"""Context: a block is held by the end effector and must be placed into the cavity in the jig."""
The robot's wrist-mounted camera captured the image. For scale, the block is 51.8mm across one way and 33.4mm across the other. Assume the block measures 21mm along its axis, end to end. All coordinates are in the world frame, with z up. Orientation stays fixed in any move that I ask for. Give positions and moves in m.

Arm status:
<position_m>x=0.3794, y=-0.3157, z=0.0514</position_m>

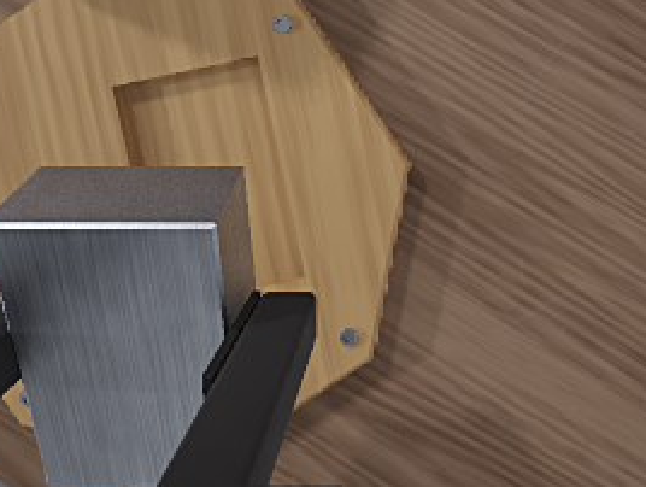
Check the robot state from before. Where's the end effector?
x=0.3794, y=-0.3157, z=0.0514
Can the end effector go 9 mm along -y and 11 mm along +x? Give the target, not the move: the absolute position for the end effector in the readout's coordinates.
x=0.3904, y=-0.3247, z=0.0514
